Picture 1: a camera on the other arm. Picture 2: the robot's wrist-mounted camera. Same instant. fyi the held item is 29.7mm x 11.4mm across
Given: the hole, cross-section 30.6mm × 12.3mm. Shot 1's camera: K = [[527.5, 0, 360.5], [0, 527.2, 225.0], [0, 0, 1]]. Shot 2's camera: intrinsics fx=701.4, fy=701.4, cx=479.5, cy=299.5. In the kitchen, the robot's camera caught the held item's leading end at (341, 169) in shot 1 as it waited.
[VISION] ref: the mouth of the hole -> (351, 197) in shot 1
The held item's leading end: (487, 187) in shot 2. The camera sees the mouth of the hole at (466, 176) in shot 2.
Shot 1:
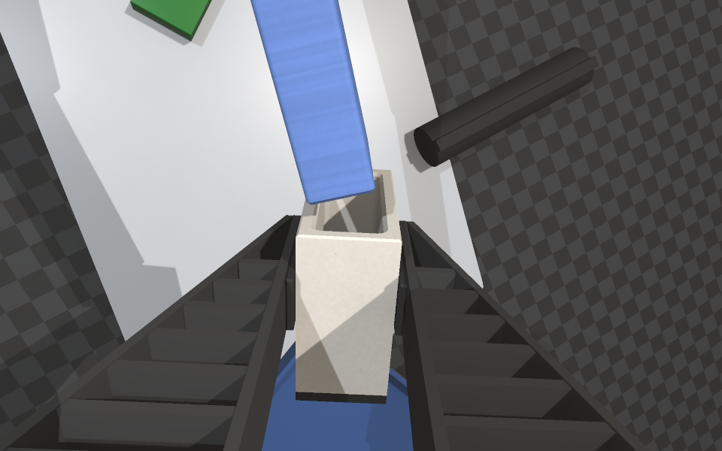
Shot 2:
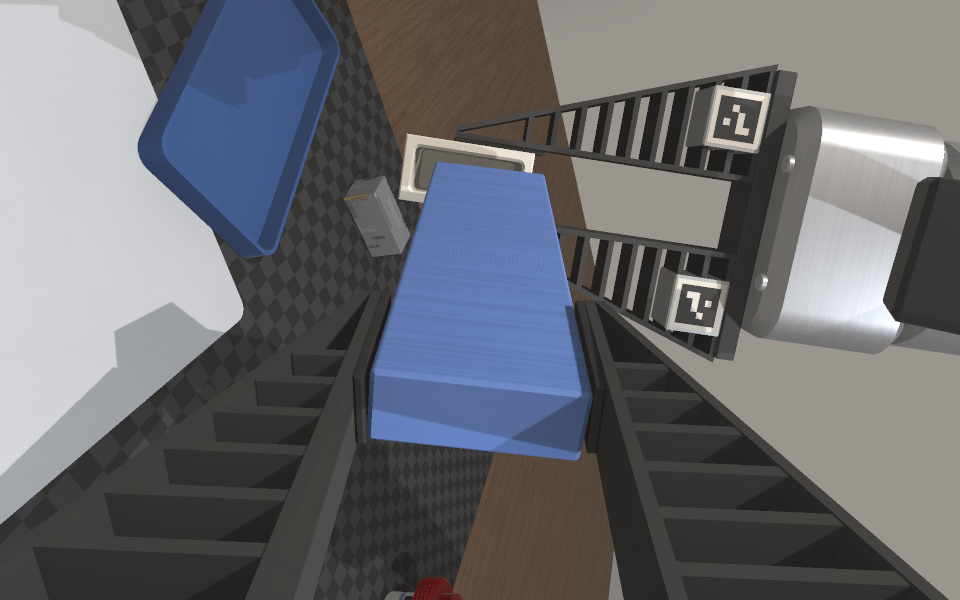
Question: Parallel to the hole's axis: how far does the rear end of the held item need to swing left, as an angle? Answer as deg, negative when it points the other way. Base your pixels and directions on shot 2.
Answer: -2

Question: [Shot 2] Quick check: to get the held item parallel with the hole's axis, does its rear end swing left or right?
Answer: right

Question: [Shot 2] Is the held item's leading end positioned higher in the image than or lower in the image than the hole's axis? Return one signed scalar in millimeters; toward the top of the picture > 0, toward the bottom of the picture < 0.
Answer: -2.9

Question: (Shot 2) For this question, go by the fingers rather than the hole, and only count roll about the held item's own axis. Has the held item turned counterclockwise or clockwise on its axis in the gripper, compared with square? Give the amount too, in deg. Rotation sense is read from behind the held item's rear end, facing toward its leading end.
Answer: clockwise, 4 deg

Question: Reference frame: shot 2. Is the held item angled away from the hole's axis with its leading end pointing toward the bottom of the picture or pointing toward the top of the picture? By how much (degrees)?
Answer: up, 15 deg

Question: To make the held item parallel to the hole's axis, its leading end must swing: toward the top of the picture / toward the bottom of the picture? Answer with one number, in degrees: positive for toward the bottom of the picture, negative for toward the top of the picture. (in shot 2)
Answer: 15

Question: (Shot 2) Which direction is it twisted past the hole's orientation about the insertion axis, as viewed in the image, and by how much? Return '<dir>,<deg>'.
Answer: counterclockwise,2

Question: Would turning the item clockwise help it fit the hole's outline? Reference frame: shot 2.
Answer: Yes.

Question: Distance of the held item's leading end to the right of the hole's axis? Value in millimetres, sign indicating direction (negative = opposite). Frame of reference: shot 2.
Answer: 5.9

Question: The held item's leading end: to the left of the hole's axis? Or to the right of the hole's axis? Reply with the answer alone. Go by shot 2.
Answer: right
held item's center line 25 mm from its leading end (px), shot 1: (308, 30)
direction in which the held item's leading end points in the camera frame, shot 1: [0.21, 0.88, 0.42]
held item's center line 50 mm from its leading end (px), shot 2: (484, 256)
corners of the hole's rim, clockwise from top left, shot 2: (415, 146), (523, 162), (516, 206), (410, 190)
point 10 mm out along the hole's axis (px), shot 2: (466, 176)
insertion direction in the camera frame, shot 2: [-0.02, -0.18, 0.98]
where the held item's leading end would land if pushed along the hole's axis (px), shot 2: (486, 186)
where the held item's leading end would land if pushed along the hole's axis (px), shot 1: (340, 209)

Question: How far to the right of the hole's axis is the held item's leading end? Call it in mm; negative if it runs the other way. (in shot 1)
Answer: -2.1

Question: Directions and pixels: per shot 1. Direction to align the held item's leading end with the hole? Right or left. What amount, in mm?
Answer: right, 2.1 mm
